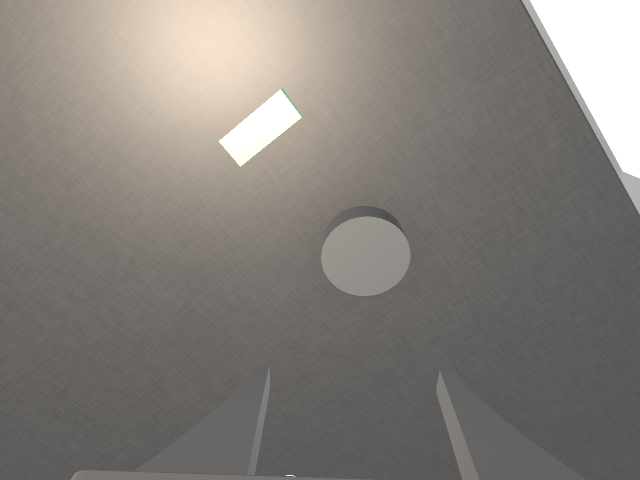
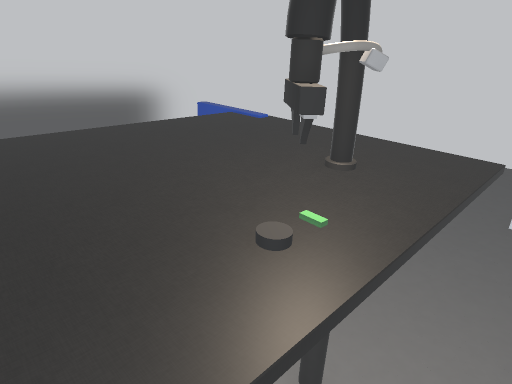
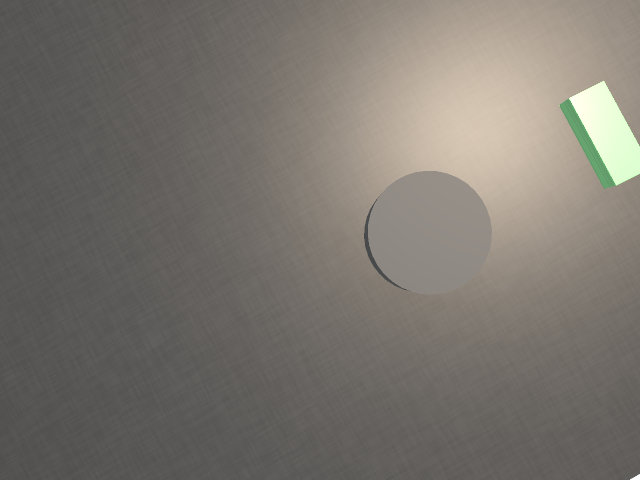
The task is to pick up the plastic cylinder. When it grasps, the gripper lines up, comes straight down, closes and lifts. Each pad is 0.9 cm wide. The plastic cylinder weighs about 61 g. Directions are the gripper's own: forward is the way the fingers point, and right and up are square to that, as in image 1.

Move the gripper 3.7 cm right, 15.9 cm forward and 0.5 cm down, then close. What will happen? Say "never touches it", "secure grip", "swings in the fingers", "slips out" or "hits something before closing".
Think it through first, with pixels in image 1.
Open fingertips: (354, 219) and (436, 221)
Their height above the table: 1.6 cm
Way in: a finger hits the plastic cylinder at (349, 219).
Answer: hits something before closing
